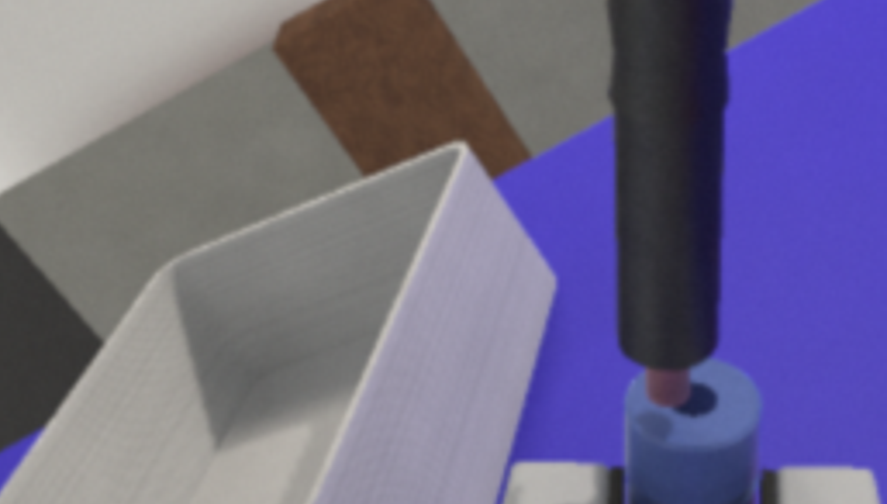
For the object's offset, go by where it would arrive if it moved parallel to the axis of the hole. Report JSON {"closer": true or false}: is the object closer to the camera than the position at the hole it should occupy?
{"closer": true}
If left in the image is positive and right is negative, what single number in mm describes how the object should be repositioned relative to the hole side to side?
-2.3 mm
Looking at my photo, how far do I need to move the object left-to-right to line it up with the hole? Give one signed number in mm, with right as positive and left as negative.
+2.3 mm
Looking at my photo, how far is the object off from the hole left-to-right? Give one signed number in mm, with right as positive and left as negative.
-2.3 mm
